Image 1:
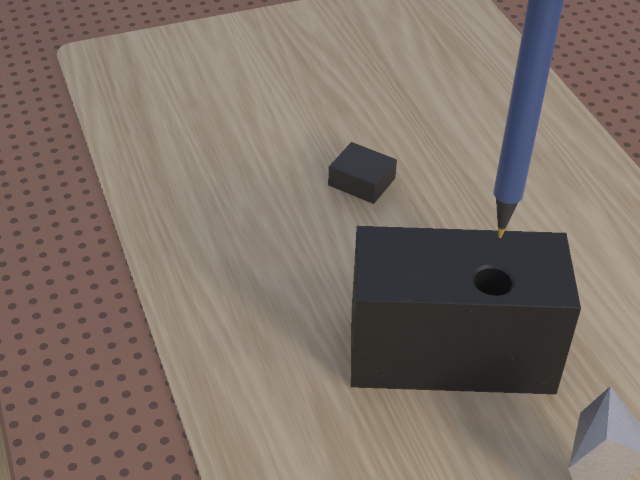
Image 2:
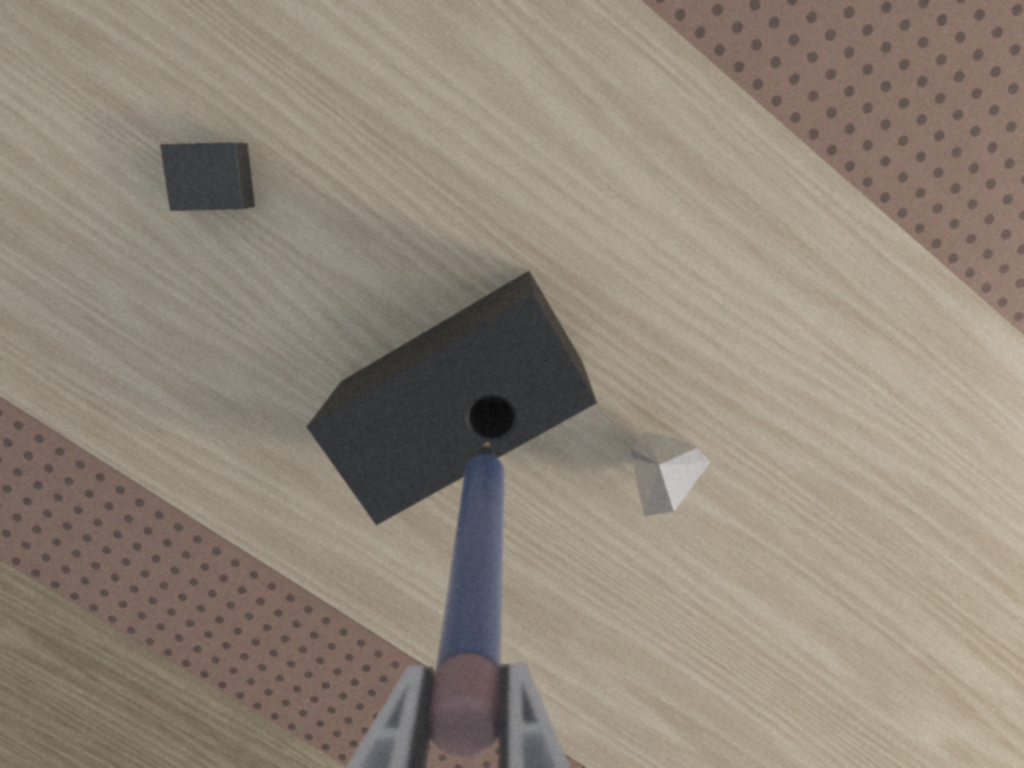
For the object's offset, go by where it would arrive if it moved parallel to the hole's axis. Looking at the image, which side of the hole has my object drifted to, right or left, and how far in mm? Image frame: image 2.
Left, 0.8 mm
